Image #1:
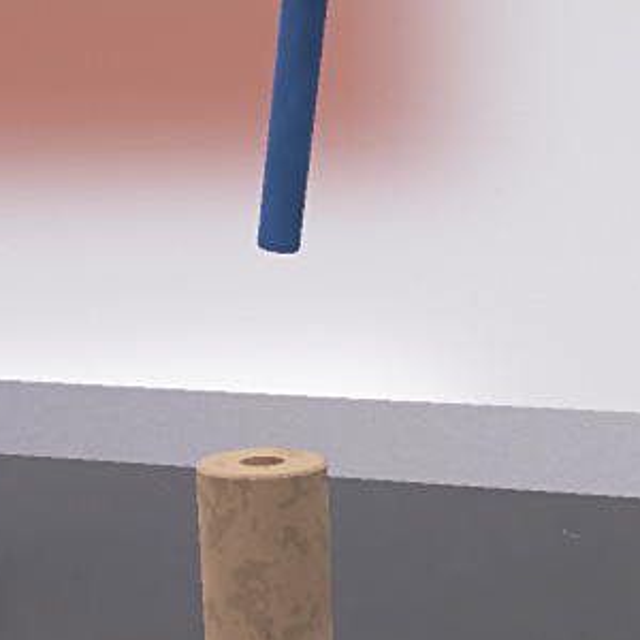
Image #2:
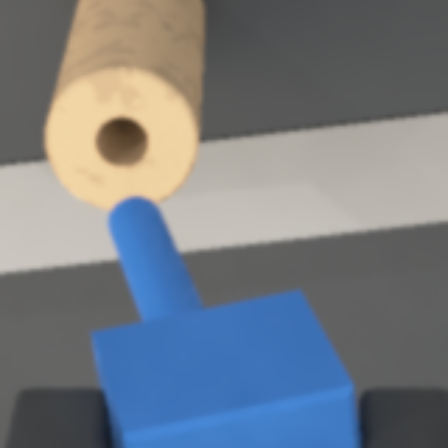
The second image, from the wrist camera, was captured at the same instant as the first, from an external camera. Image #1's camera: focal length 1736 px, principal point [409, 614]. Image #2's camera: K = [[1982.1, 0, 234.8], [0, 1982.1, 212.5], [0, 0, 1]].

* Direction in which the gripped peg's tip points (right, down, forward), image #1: [-0.14, 0.90, 0.42]
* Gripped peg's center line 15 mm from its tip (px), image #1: [292, 111]
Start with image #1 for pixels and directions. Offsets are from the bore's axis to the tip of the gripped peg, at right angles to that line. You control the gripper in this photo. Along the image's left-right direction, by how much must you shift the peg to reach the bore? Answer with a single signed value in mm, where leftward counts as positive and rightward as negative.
+2.8 mm
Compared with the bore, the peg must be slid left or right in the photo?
Left
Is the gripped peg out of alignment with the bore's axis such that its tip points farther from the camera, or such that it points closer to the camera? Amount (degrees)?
8 deg farther
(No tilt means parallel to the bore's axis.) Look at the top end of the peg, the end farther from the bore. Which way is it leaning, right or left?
Right
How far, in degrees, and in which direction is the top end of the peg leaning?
8° to the right
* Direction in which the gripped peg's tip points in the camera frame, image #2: [-0.20, -0.37, 0.91]
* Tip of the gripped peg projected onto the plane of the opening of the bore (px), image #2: [146, 127]
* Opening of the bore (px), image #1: [261, 461]
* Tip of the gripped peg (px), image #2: [134, 220]
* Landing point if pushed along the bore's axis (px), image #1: [286, 461]
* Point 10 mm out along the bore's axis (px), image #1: [258, 375]
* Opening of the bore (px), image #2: [122, 142]
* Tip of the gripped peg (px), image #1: [278, 248]
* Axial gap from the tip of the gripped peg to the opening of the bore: 24.2 mm
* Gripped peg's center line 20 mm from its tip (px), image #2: [174, 316]
